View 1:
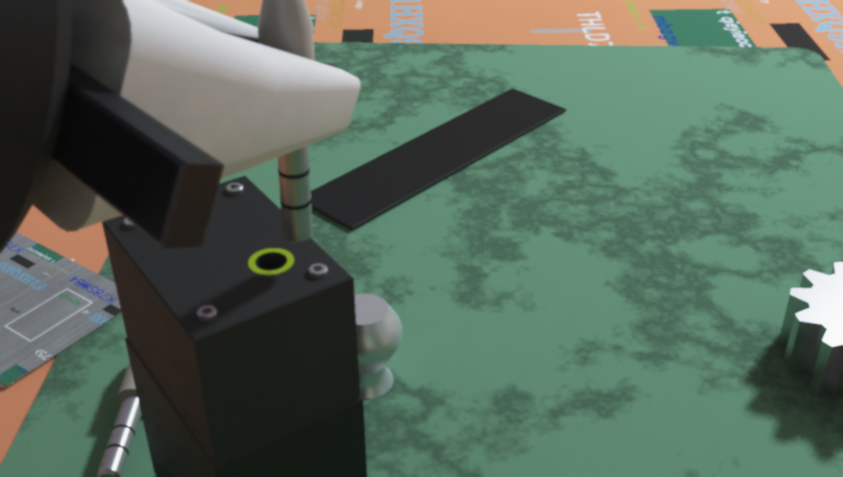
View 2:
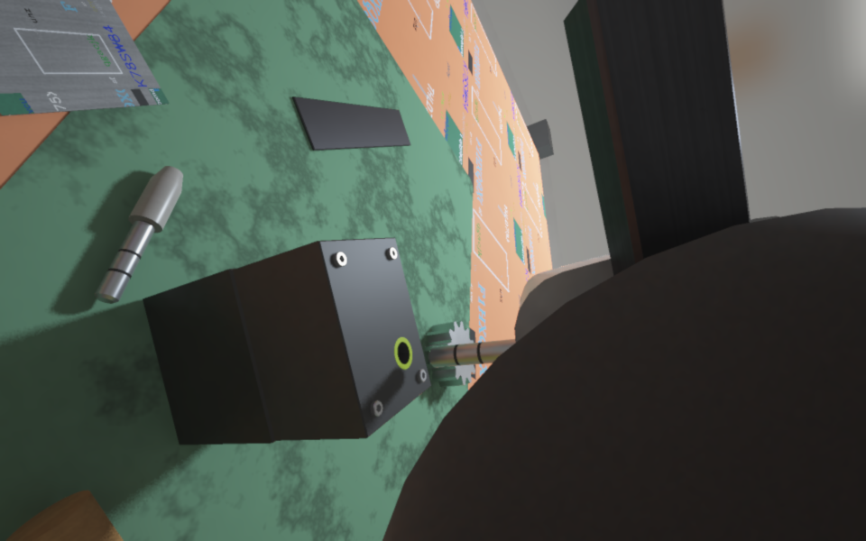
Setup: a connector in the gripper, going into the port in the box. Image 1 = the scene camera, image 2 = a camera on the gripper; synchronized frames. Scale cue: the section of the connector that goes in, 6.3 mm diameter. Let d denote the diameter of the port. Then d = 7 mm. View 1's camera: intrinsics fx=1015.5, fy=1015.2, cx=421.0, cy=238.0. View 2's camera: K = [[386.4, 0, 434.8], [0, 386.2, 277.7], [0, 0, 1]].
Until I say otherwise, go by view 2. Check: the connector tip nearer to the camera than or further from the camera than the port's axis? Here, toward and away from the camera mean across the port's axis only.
Further
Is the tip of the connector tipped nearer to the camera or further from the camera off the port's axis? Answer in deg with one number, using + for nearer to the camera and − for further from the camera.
1
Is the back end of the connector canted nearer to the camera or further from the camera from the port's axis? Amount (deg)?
Further, 1 degree
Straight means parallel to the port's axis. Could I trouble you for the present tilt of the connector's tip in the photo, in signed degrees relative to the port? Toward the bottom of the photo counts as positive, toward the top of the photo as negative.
-2°
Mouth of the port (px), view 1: (271, 261)
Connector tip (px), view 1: (297, 236)
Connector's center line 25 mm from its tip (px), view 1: (291, 134)
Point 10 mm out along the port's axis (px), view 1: (266, 222)
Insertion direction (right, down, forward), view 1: [0.01, 0.83, 0.56]
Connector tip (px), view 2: (431, 357)
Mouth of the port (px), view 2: (403, 353)
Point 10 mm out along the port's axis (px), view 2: (431, 349)
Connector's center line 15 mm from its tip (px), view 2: (476, 353)
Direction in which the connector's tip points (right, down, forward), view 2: [-0.88, 0.17, 0.45]
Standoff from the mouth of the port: 6.5 mm
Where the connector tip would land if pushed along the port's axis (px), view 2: (414, 359)
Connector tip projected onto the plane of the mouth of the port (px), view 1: (300, 261)
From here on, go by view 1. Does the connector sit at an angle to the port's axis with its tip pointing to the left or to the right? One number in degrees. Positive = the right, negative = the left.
-1
